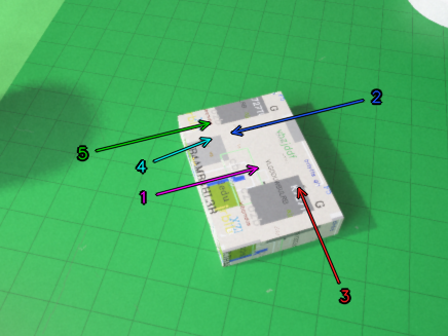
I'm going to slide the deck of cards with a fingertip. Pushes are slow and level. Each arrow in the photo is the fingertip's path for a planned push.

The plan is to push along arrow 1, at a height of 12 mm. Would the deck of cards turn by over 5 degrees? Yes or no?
No
